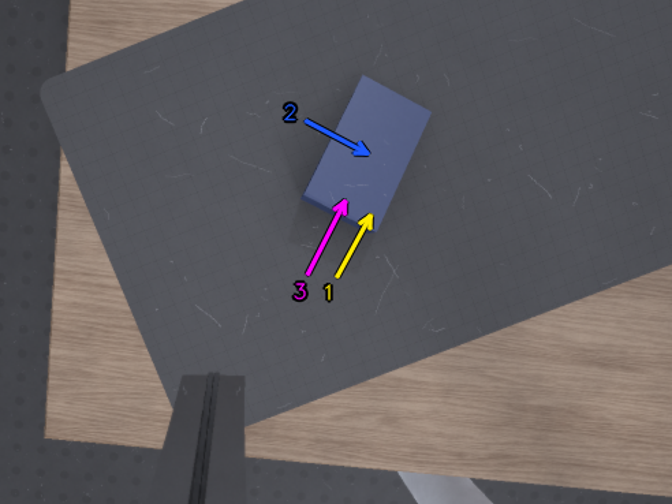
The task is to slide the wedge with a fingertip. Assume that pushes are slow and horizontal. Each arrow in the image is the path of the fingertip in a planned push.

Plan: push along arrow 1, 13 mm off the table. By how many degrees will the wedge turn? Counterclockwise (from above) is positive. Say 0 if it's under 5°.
13
